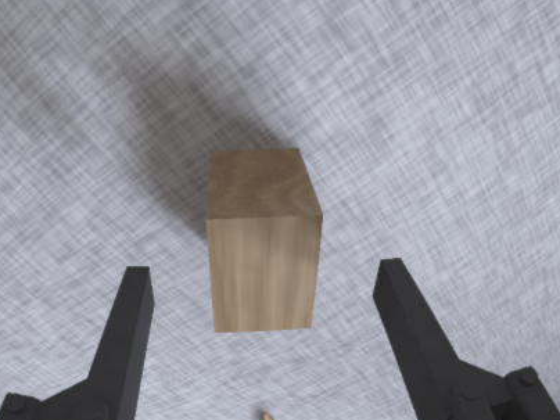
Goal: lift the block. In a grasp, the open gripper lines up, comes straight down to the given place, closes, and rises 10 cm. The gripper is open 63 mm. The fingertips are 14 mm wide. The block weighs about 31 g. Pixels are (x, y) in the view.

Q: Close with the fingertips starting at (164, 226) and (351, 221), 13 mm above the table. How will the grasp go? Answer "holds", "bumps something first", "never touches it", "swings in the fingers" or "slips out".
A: holds
